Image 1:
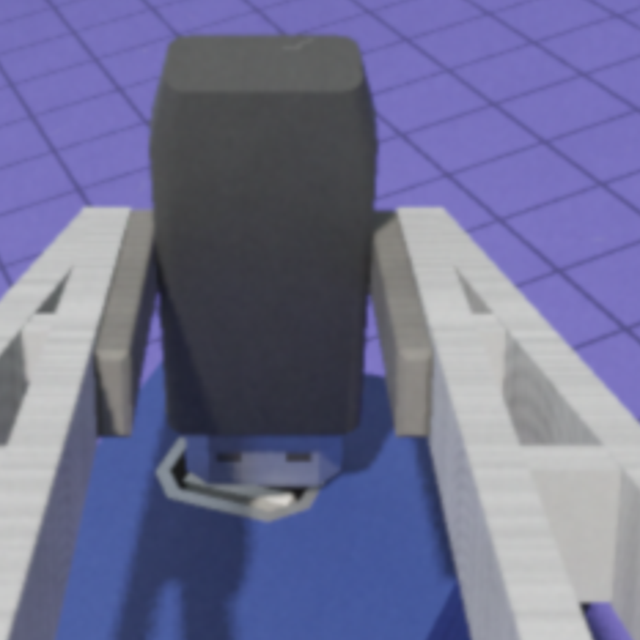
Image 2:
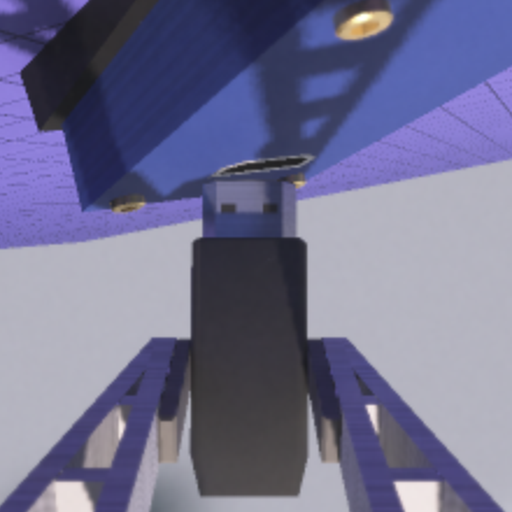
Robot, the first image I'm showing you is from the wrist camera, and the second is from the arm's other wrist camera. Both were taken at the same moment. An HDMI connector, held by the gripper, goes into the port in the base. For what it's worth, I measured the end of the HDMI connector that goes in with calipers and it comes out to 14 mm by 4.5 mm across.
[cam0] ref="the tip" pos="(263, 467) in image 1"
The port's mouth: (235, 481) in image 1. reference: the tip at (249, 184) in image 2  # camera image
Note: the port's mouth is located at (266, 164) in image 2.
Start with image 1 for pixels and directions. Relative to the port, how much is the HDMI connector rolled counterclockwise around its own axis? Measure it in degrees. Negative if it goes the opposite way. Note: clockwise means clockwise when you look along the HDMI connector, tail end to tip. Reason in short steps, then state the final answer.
Across its tip, its midline runs from (186, 467) to (340, 467)
Matched to the port, that would run from (196, 440) to (333, 496)
So it's rolled about 27° counterclockwise
Answer: 27
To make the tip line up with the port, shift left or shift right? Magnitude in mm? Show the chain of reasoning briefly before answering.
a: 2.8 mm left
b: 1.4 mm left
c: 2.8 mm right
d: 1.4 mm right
Tip at (263, 467), port at (235, 481)
Gap along the axis ≈ 2.6 mm
Pushed straight in, it lands at (270, 487)
Its miss has a component of 30.7 px right
Scale that way ≈ 10.81 px/mm
Offset = 30.7 / 10.81 = 2.8 mm
Answer: a
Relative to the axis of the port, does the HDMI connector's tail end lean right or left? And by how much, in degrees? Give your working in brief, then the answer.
Tip at (263, 467)
30 mm back along its center line: (263, 227)
If it were straight, that would be at (178, 209)
The difference has a component of 73.7 px right
At about 12.6 px/mm, that's 73.7 / 12.6 = 5.8 mm
Its tail end leans asin(5.8 / 30) = 11° that way, so its tip points left
Answer: 11° right
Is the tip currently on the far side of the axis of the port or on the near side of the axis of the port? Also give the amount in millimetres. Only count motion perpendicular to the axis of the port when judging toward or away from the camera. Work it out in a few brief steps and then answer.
Image 1: tip at (263, 467), port at (235, 481)
Image 2: tip at (249, 184), port at (266, 164)
Let g be the gap along the axis, d the offset away from image 1's camera, and s the offset to the right in image 1
s ≈ 2.8 mm
In image 1 it looks 0.3 mm out along the axis: 0.72 g + 0.69 d - 0.01 s = 0.3
In image 2 it looks 2.2 mm out along the axis: 0.98 g + 0.2 d + 0.03 s = 2.2
Solving: g = 2.6 mm, d = -2.3 mm
Answer: 2.3 mm to the near side
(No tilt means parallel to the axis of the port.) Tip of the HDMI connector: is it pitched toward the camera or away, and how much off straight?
Away, 9°
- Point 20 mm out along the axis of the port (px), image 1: (180, 321)
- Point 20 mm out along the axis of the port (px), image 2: (296, 293)
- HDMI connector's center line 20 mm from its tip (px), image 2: (249, 316)
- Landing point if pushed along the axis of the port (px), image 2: (245, 167)
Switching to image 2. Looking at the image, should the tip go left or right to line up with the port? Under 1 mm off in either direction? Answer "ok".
Right
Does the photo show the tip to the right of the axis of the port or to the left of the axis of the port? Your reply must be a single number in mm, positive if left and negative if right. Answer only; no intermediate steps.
3.2
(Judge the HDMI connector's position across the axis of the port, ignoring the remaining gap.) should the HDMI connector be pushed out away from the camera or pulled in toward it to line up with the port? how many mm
pushed out away from the camera, 1.6 mm
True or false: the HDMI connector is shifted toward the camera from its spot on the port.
True
